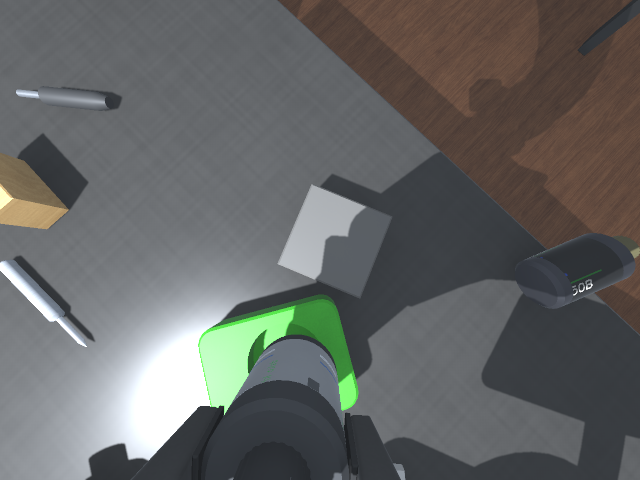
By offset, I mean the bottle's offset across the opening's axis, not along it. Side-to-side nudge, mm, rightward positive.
-6 mm

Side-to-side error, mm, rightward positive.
6 mm

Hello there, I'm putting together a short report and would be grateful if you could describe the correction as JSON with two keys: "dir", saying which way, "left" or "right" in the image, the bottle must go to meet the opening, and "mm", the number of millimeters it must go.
{"dir": "left", "mm": 6}

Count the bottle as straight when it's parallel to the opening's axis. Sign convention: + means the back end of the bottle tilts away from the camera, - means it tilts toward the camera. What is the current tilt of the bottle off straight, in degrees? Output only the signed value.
+2

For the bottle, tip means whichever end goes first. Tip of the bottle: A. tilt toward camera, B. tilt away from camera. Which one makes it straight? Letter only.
B

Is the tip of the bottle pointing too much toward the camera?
Yes
